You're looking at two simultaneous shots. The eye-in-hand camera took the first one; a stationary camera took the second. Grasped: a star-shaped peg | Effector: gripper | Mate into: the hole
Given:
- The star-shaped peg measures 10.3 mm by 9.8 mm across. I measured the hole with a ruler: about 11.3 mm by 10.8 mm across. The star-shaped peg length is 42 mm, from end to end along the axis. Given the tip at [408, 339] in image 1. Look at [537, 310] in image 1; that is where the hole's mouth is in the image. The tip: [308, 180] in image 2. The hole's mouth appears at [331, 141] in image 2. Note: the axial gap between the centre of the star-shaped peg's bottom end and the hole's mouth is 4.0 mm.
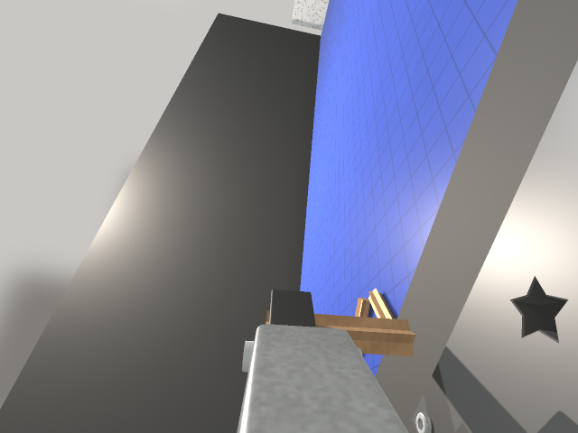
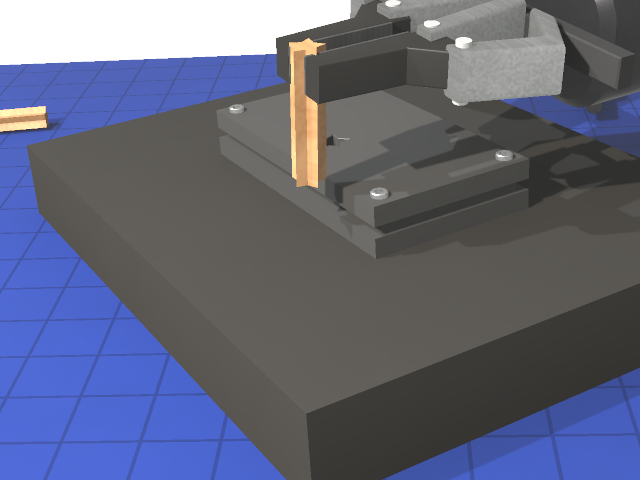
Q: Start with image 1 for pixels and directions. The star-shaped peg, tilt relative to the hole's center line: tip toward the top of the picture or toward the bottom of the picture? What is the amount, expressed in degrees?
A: up, 5°
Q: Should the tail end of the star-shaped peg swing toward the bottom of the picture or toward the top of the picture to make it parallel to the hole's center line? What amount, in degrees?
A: up, 5°
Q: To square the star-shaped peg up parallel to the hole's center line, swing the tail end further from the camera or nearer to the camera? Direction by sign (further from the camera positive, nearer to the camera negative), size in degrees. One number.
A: -4
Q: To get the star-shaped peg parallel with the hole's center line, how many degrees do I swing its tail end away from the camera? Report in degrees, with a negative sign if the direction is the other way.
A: -4
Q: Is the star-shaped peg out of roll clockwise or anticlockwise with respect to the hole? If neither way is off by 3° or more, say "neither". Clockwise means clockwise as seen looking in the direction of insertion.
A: neither
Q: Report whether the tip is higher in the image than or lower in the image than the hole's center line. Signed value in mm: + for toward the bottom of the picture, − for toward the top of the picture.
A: 10.5
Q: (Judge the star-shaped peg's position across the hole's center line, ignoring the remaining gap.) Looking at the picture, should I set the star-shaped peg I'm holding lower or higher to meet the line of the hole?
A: higher
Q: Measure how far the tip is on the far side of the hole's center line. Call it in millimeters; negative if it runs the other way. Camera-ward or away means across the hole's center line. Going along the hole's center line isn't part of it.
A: 39.8
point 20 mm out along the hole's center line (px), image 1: [433, 293]
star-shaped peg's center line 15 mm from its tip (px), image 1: [358, 335]
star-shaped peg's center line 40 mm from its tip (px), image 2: [306, 53]
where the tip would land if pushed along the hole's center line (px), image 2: [309, 192]
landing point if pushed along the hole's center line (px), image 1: [421, 340]
